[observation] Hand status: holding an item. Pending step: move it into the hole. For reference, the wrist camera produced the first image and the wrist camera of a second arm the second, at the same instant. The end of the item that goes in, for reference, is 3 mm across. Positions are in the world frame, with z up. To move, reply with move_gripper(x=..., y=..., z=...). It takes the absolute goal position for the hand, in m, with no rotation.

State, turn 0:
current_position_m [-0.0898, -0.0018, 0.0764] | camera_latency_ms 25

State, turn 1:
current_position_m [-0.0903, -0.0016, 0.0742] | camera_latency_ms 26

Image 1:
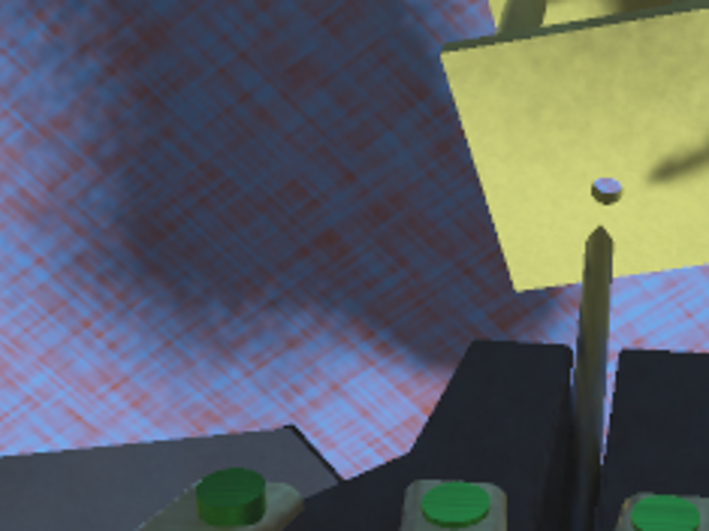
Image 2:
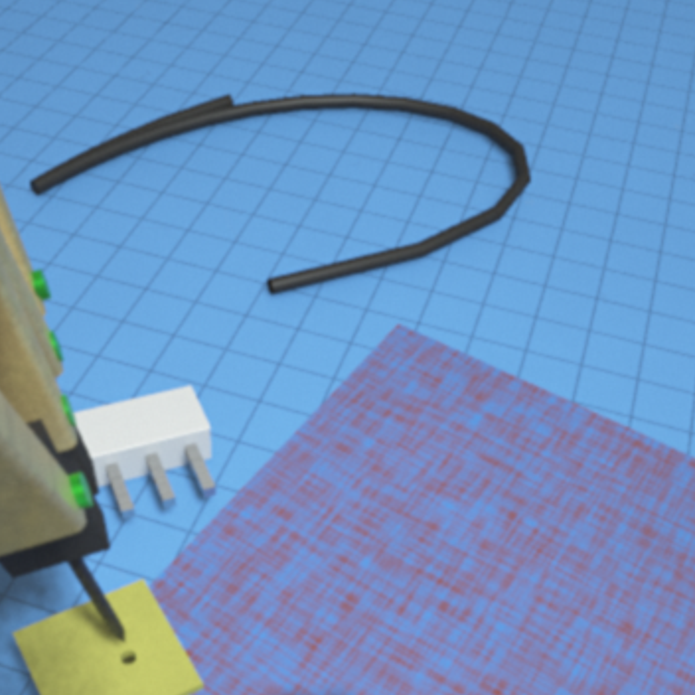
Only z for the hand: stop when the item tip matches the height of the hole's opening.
move_gripper(x=-0.0903, y=-0.0016, z=0.0673)
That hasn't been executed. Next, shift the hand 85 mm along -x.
move_gripper(x=-0.1753, y=-0.0016, z=0.0742)
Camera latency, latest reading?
26 ms
